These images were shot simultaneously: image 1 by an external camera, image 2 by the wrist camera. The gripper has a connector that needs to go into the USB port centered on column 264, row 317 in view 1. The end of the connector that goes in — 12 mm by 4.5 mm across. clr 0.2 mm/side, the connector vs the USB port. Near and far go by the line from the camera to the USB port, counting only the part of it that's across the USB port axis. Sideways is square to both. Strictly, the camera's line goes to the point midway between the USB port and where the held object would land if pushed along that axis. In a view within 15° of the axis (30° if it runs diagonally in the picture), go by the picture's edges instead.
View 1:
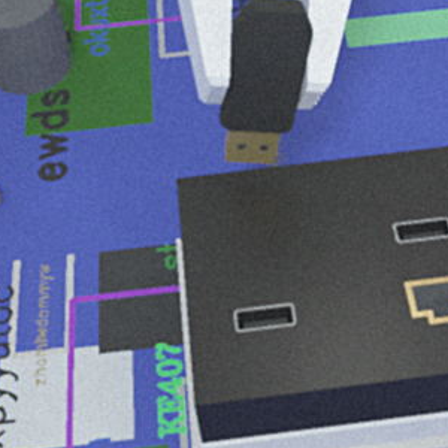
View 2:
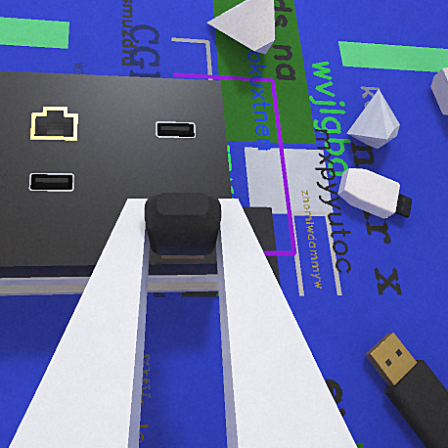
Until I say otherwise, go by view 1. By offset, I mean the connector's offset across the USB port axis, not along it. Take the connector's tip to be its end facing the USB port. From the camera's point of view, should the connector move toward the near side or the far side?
Toward the near side.
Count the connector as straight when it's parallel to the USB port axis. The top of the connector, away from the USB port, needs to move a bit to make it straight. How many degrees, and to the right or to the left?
11° to the left
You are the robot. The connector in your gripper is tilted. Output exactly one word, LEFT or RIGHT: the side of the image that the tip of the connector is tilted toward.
LEFT
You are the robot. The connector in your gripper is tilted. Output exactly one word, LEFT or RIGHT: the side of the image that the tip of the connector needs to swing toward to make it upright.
RIGHT
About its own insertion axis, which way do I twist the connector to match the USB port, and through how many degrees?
Counterclockwise, through 3 degrees.
